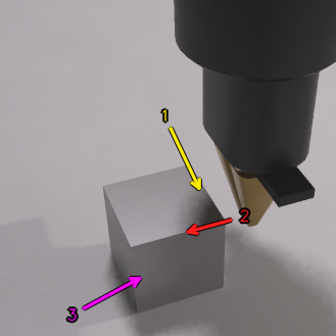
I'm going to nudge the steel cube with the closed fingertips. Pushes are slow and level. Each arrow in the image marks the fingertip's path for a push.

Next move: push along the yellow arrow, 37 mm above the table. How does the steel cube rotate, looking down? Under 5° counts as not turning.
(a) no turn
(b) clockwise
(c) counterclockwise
b
